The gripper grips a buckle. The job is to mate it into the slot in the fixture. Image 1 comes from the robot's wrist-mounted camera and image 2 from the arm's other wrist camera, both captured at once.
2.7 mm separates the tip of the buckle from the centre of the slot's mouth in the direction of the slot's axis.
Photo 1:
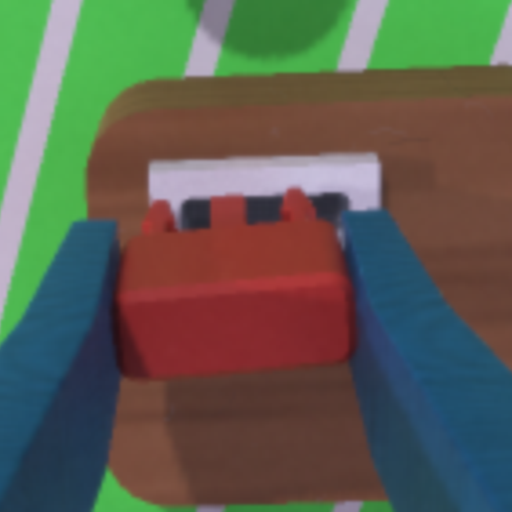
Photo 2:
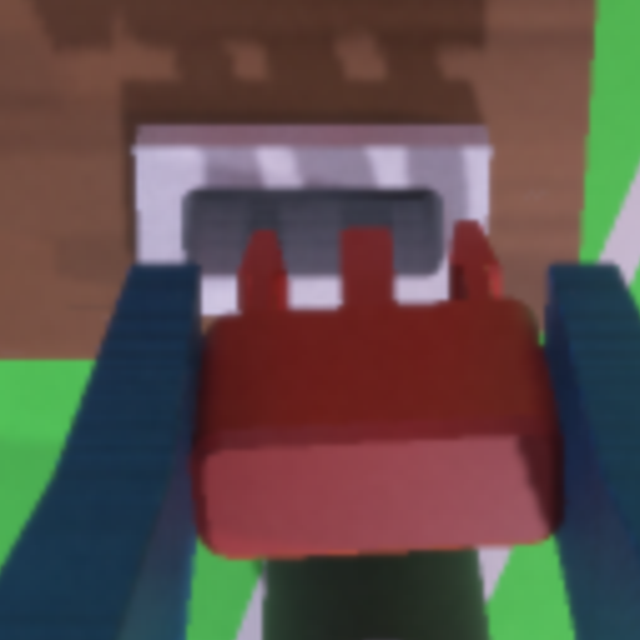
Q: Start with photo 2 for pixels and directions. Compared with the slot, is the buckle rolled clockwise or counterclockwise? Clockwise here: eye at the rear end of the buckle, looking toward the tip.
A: counterclockwise
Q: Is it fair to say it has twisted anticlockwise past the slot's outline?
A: Yes
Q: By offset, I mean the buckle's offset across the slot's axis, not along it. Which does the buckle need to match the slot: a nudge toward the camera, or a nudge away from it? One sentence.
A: It needs a nudge toward the camera.
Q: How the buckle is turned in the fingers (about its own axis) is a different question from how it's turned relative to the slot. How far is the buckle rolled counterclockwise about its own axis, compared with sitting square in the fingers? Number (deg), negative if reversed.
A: 3
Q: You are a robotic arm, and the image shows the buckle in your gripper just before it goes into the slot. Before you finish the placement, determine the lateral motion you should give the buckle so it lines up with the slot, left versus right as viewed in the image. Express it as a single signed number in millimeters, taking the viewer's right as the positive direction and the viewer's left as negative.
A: -4.6 mm
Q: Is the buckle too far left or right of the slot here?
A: right
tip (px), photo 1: (229, 221)
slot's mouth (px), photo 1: (265, 226)
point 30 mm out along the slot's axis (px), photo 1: (275, 311)
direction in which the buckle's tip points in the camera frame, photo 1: [0.02, -0.30, 0.95]
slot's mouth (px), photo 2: (312, 233)
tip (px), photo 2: (367, 265)
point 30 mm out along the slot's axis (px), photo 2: (310, 403)
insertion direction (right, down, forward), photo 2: [0.00, -0.44, 0.90]
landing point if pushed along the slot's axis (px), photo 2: (366, 252)
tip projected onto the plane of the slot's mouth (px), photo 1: (229, 214)
